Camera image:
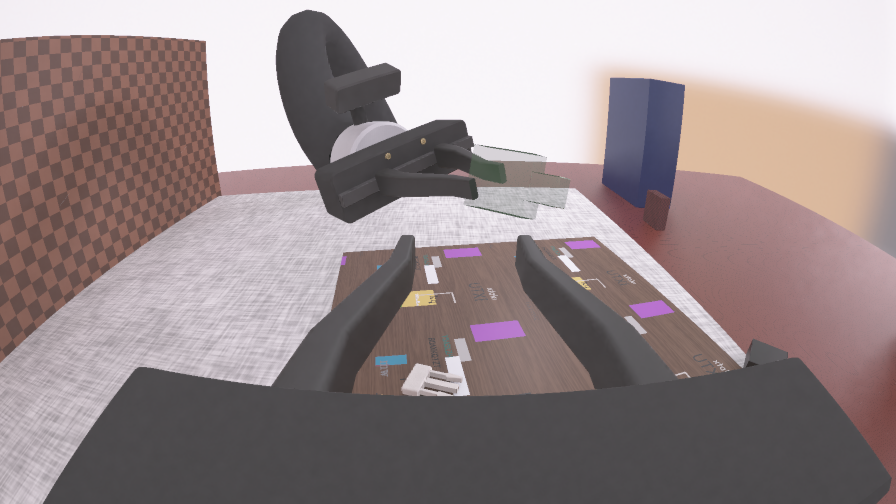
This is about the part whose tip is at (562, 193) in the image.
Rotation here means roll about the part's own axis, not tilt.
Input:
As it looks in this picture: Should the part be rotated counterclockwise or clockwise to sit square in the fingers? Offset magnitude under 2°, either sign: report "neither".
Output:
Counterclockwise
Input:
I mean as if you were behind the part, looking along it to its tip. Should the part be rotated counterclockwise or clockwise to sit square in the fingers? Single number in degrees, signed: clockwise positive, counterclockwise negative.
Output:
29
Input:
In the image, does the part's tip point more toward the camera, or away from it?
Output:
Toward
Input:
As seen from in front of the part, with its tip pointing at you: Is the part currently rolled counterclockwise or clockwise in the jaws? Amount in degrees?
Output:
Clockwise, 29°
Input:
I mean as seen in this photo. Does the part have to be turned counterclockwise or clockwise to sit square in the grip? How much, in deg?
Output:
Counterclockwise, 29°
